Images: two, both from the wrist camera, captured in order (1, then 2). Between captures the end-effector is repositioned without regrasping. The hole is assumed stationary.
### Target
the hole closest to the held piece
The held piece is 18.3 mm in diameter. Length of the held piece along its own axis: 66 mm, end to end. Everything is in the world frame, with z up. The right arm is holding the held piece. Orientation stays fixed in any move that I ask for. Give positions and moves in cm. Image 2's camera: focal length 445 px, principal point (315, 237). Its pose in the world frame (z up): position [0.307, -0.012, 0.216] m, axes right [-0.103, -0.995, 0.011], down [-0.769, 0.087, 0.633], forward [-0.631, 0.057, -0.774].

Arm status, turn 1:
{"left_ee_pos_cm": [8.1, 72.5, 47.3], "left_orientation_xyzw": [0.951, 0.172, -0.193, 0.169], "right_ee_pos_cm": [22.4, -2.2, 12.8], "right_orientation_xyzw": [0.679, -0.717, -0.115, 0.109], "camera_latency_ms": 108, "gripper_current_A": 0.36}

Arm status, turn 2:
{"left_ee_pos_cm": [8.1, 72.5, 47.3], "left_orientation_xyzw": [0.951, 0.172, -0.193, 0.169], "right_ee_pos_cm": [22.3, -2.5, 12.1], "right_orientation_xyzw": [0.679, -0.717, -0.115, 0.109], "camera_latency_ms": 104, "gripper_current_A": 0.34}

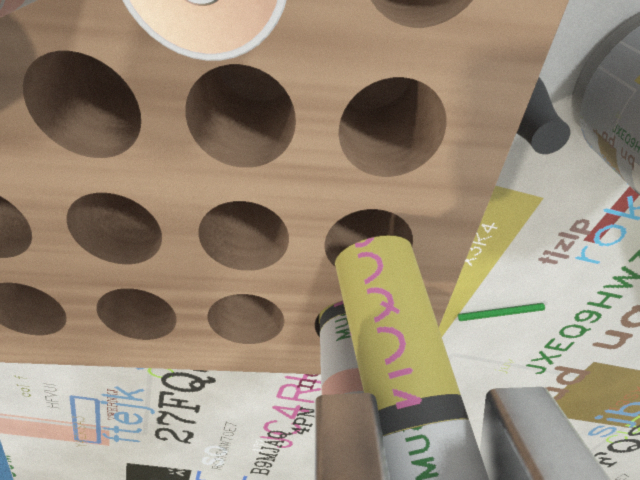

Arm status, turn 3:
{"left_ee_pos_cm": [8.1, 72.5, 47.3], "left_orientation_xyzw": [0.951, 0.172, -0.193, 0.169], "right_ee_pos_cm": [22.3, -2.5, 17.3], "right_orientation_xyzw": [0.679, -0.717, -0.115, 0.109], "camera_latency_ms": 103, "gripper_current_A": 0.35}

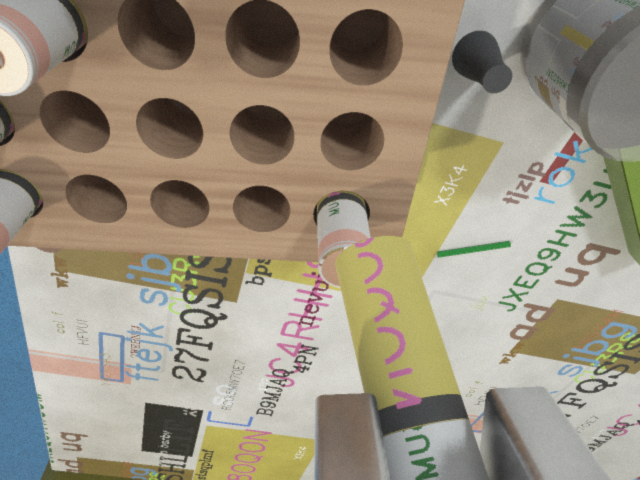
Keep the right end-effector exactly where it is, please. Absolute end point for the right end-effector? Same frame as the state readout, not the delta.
[22.3, -2.5, 17.3]
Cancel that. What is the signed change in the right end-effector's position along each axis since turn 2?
[0.0, 0.0, 5.2]
